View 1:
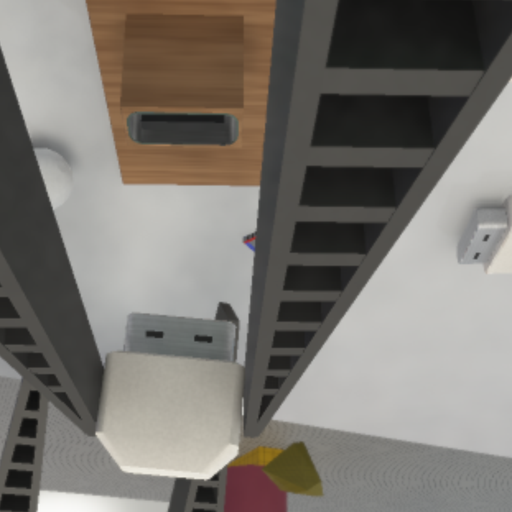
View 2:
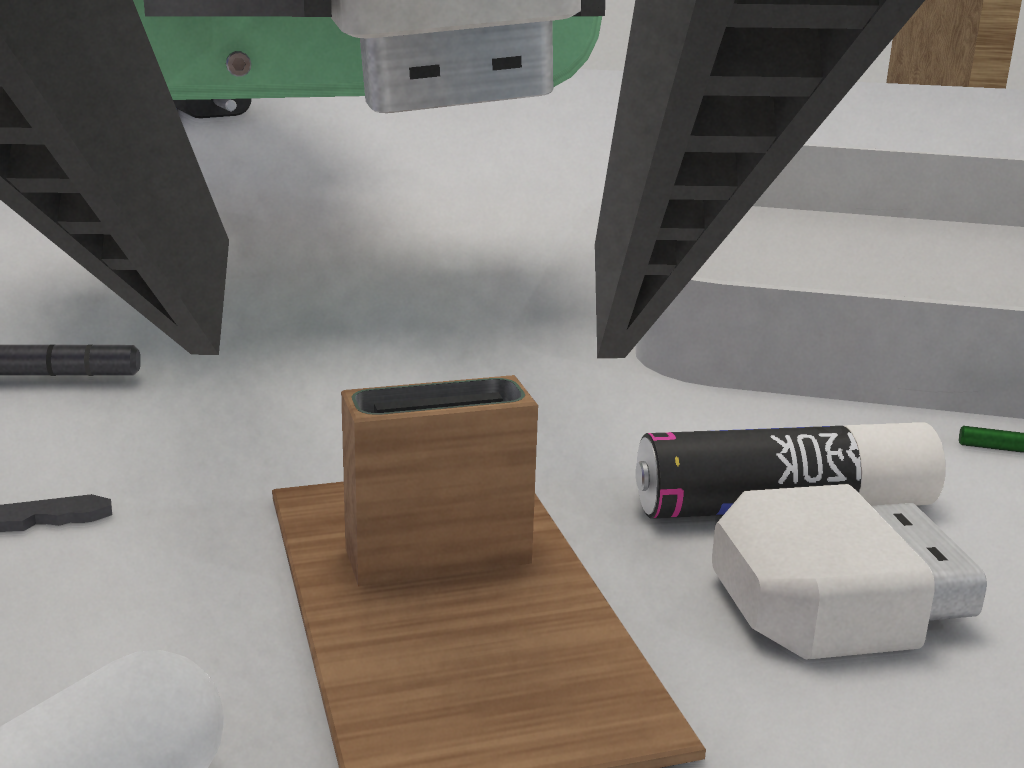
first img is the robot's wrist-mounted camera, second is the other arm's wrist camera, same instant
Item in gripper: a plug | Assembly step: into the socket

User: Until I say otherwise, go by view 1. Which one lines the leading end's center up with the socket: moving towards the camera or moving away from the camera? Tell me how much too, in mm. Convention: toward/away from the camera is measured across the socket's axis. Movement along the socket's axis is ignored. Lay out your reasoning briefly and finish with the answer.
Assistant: View 1: leading end at [182, 323], socket at [183, 129]
View 2: leading end at [459, 96], socket at [439, 395]
Let g be the gap along the axis, d the offset away from view 1's camera, and s the offset to the right in view 1
s ≈ 1.0 mm
In view 1 it looks 37.6 mm out along the axis: 0.72 g + 0.69 d = 37.6
In view 2 it looks 37.4 mm out along the axis: 0.92 g - 0.39 d + 0.07 s = 37.4
Solving: g = 44.1 mm, d = 8.4 mm
=> Towards, 8.4 mm

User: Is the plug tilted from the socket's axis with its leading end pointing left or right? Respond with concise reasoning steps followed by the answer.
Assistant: Leading end at [182, 323]
30 mm back along its center line: [166, 458]
If it were straight, that would be at [178, 456]
The difference has a component of 12.1 px left
At about 4.89 px/mm, that's 12.1 / 4.89 = 2.5 mm
Its tail end leans asin(2.5 / 30) = 5° that way, so its leading end points right
=> Right

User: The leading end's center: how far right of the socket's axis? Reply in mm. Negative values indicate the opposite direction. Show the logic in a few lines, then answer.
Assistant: Leading end at [182, 323], socket at [183, 129]
Gap along the axis ≈ 44.2 mm
Pushed straight in, it lands at [186, 156]
Its miss has a component of 4.3 px right
Scale that way ≈ 4.36 px/mm
Offset = 4.3 / 4.36 = 1.0 mm
=> 1.0

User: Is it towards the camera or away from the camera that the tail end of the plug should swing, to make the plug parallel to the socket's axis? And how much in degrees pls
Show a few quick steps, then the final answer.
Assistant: If it were straight, the plug would be seen about 62° from end-on
It's seen about 68° from end-on
Its tail end leans 68 - 62 = 6° away from the camera, so its leading end points towards the camera
=> Towards, 6°
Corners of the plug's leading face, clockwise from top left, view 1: [126, 311], [236, 321], [235, 335], [131, 325]
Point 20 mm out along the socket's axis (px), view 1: [181, 204]
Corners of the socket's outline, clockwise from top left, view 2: [352, 391], [509, 378], [526, 399], [362, 415]
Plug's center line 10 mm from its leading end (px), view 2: [455, 14]
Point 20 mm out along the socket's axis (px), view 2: [439, 263]
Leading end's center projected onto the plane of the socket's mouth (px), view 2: [456, 418]

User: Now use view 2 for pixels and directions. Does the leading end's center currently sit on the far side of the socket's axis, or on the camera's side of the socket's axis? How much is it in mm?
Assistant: Camera's side, 7.9 mm
